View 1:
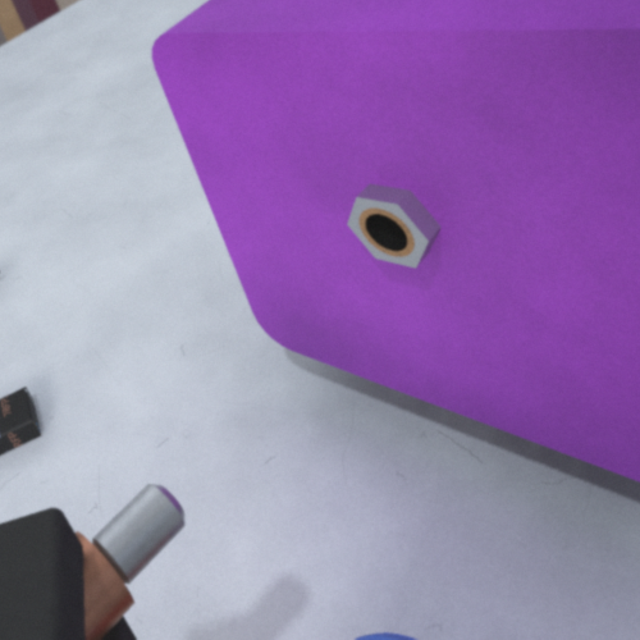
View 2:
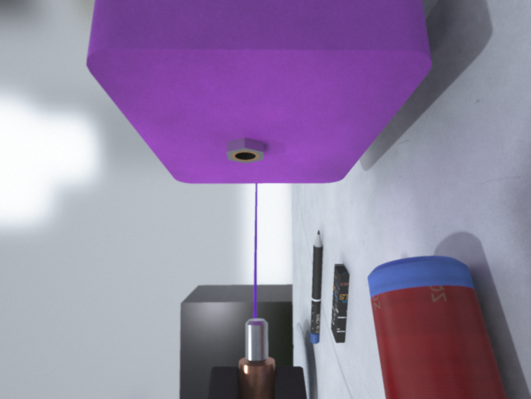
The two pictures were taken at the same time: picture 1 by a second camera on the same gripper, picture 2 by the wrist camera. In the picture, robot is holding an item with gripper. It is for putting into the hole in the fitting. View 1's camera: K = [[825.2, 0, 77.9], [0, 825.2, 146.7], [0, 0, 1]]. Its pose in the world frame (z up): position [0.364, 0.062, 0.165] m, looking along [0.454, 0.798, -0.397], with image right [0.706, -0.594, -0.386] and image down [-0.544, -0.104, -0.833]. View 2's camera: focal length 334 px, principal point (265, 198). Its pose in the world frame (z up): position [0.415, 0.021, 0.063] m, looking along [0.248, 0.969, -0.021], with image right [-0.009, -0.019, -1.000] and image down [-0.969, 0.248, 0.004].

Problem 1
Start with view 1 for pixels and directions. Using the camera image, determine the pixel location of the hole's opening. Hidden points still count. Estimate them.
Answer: (386, 232)
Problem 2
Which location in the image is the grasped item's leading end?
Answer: (171, 499)
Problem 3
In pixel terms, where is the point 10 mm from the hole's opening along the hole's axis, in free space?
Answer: (356, 265)
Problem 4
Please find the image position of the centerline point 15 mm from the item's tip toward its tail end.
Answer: (99, 572)
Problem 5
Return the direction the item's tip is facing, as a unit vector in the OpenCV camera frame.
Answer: [0.74, -0.54, 0.39]
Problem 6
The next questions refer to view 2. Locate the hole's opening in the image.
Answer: (245, 156)
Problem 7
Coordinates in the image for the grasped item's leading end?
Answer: (256, 319)
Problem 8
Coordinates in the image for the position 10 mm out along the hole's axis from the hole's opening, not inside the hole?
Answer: (245, 179)
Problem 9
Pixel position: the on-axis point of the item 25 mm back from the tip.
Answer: (257, 394)
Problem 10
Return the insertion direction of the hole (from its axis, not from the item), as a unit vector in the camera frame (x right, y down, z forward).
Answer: [-0.01, -0.97, 0.25]
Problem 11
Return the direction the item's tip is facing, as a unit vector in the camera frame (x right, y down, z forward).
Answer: [-0.01, -0.98, 0.18]
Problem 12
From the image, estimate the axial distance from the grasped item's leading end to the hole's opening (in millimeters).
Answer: 63.6 mm
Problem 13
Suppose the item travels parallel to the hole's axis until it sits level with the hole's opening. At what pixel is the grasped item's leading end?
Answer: (256, 156)
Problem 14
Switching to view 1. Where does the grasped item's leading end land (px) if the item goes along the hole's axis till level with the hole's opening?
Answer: (391, 251)
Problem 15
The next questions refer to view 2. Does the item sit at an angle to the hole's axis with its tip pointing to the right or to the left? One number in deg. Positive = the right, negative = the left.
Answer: 0
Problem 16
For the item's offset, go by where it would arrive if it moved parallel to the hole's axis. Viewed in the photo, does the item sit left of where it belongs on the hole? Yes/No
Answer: No
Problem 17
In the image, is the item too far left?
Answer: No
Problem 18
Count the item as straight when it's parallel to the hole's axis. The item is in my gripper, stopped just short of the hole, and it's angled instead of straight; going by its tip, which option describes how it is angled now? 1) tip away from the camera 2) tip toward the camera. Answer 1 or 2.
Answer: 2
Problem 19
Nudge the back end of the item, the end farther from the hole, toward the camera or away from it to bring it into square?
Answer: Toward the camera
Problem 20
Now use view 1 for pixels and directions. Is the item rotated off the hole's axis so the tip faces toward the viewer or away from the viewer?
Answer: toward
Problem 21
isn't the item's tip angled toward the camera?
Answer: yes
